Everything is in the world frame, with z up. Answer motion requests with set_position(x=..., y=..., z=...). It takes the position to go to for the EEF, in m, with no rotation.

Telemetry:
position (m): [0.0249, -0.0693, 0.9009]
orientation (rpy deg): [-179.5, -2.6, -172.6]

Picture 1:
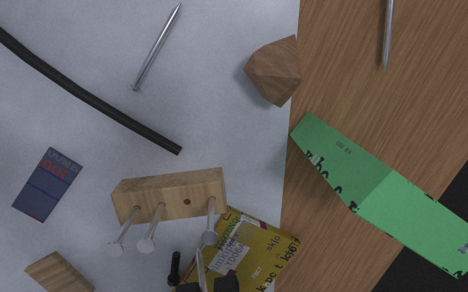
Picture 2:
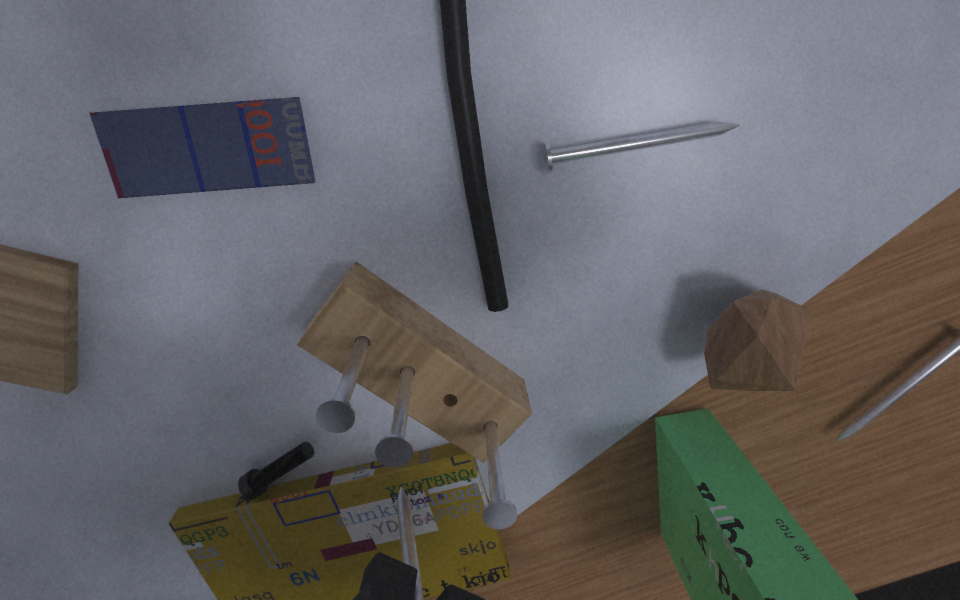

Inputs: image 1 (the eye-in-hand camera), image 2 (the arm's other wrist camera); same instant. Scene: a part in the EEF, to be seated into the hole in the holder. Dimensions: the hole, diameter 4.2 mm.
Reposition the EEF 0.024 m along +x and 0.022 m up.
set_position(x=0.0489, y=-0.0693, z=0.9229)
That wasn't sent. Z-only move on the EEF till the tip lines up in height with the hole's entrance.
set_position(x=0.0249, y=-0.0693, z=0.8911)
